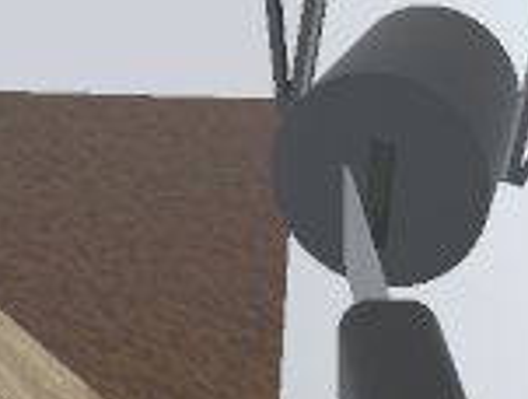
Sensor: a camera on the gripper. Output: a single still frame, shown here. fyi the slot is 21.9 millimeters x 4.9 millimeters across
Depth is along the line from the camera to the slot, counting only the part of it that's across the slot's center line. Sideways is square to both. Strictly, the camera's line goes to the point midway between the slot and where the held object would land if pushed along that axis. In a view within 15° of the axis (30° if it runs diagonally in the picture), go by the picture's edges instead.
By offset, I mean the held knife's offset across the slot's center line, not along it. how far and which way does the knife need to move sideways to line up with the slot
3.6 mm right
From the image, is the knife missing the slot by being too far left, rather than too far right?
Yes
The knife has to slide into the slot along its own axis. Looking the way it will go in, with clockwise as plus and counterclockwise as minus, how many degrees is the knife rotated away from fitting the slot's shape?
-4°
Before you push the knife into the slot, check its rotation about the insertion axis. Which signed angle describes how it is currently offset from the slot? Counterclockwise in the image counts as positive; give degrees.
+4°
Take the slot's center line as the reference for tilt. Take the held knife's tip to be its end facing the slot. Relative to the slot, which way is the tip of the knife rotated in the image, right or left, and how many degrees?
Left, 16 degrees
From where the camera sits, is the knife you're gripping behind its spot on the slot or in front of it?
In front
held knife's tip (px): (345, 211)
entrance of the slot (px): (378, 196)
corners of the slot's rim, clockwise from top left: (370, 139), (395, 144), (385, 250), (361, 245)
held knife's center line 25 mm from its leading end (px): (361, 267)
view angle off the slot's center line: 20°
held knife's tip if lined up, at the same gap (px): (354, 236)
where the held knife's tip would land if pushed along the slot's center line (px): (370, 172)
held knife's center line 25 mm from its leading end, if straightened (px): (316, 256)
